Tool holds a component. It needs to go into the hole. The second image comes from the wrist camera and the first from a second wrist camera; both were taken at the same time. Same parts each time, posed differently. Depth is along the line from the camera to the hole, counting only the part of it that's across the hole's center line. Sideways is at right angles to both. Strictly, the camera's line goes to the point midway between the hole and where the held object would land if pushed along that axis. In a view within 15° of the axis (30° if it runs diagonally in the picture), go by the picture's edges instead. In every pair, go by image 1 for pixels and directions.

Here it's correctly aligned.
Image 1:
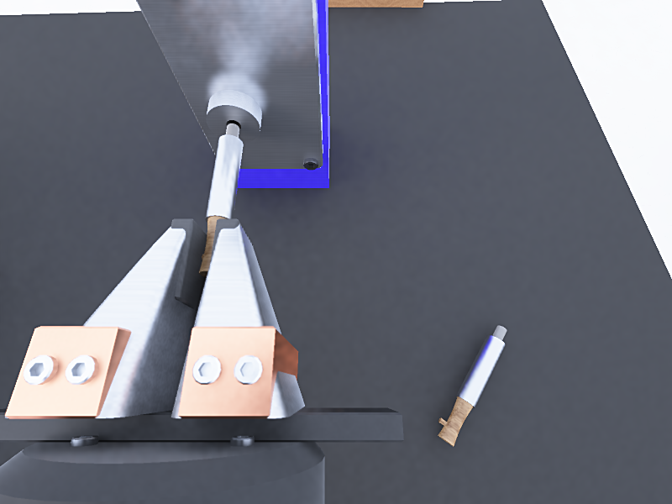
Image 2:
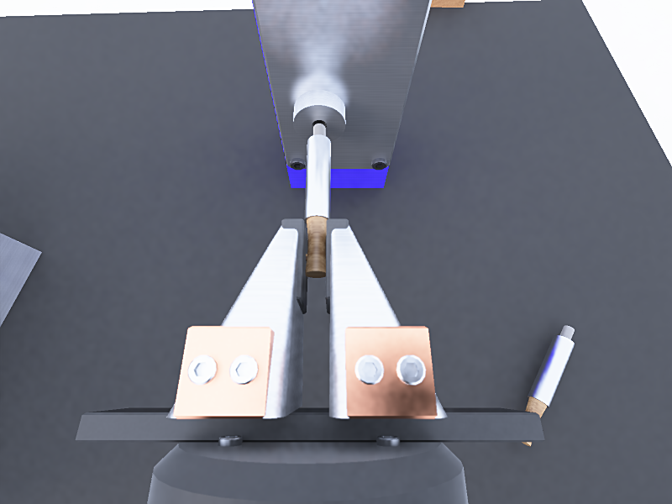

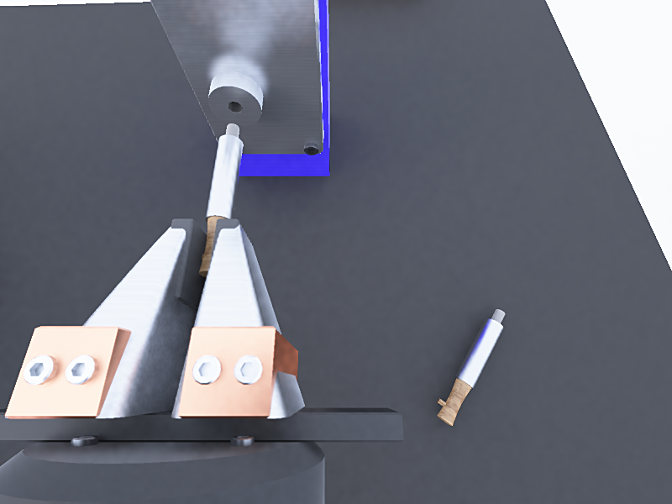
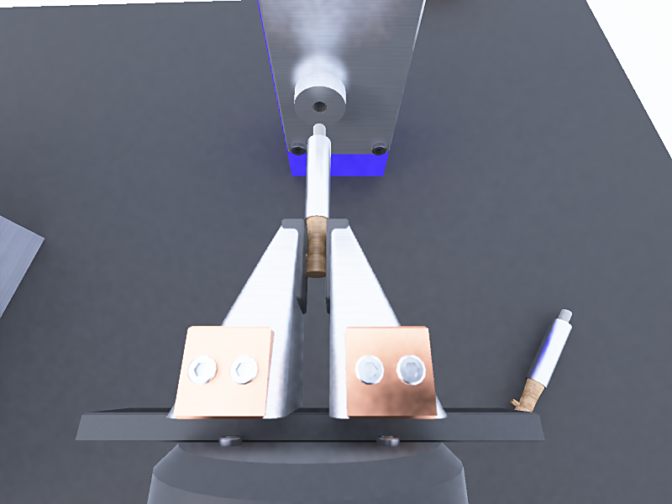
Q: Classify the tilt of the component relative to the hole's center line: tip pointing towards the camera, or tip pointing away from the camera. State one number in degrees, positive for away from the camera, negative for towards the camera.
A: 0

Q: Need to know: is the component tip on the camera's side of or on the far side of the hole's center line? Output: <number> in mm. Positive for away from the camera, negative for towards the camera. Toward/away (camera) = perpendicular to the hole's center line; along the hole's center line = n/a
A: 1.4

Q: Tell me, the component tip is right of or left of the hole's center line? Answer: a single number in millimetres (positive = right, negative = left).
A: 0.4

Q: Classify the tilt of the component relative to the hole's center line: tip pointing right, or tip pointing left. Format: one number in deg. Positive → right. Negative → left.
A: 0

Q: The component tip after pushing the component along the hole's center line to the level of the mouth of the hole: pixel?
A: (235, 110)

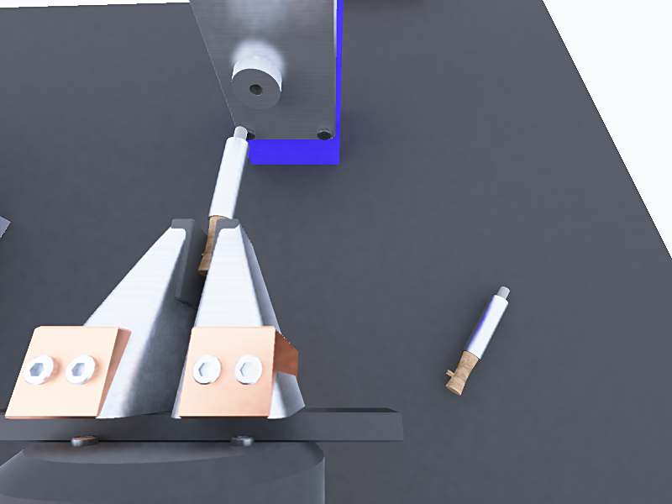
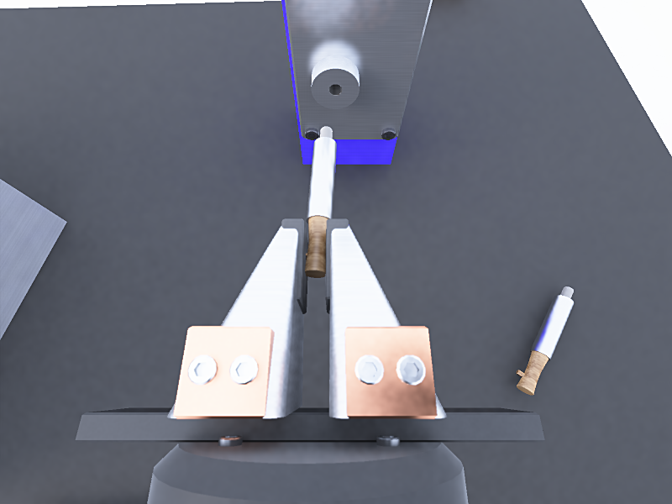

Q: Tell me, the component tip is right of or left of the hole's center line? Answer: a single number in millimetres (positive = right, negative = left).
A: -3.3

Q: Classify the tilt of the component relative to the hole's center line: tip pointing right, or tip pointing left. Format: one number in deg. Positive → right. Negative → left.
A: 3

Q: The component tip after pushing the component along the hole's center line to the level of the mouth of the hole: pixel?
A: (247, 88)

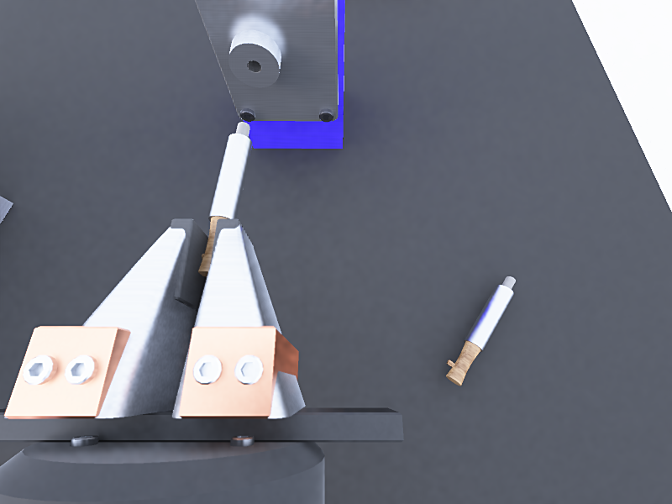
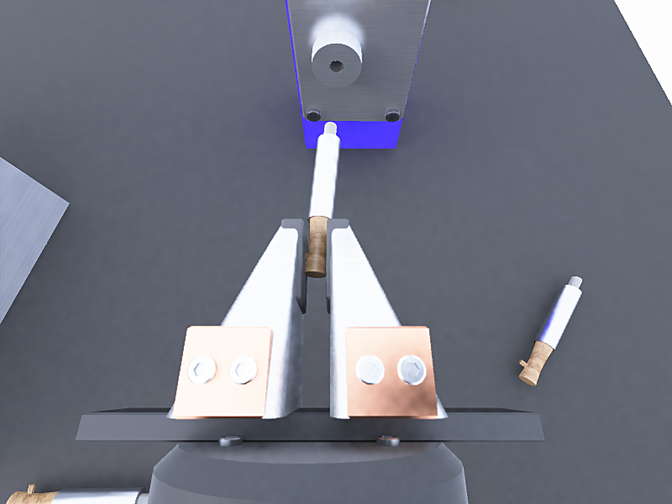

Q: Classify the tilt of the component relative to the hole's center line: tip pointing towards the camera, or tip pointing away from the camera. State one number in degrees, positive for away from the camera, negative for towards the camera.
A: -2

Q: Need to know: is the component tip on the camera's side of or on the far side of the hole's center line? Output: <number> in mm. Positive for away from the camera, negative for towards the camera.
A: 3.7

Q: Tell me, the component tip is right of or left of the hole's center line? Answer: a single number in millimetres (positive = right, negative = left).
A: -0.2

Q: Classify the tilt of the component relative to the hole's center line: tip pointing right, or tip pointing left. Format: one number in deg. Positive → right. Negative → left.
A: 3

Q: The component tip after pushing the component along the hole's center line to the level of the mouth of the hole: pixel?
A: (252, 74)

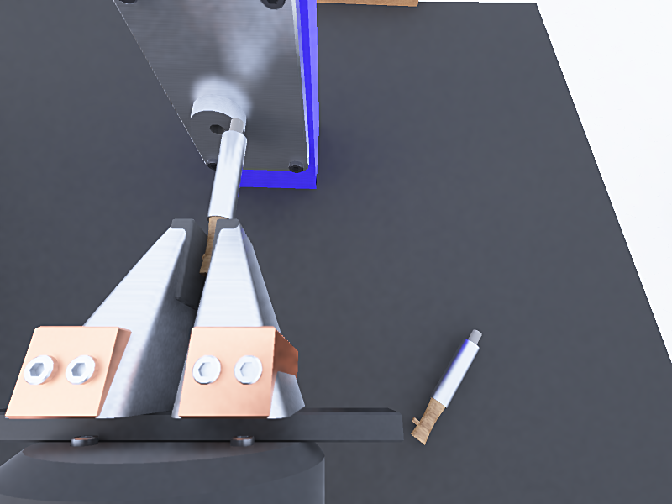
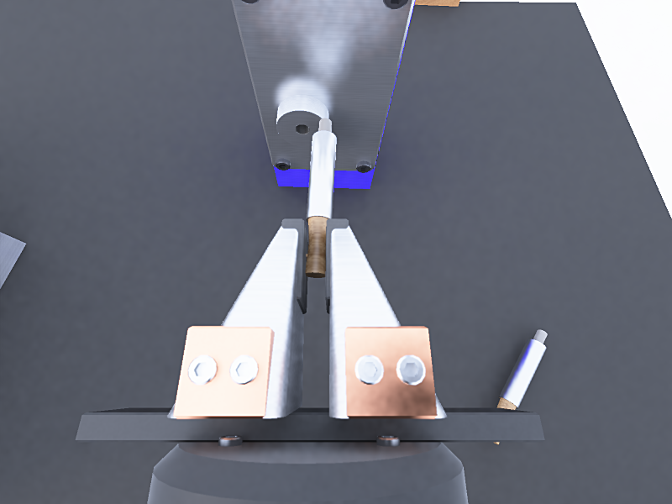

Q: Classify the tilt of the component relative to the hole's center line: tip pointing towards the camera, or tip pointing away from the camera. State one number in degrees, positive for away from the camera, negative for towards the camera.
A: -3

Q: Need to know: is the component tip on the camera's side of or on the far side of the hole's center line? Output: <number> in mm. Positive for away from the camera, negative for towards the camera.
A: -7.4

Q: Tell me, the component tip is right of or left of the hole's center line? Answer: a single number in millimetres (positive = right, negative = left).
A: 6.3

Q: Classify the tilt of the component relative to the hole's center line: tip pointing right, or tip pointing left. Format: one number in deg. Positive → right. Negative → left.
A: 1

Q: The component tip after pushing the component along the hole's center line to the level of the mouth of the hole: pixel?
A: (237, 121)
